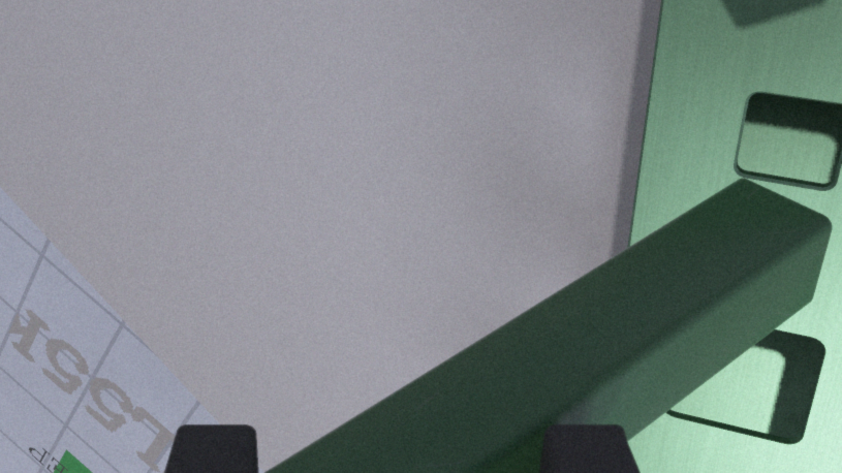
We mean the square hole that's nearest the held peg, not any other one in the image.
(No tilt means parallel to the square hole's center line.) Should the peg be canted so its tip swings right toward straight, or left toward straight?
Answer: Left
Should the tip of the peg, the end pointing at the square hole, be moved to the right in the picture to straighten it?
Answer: No
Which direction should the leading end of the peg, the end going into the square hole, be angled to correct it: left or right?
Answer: left
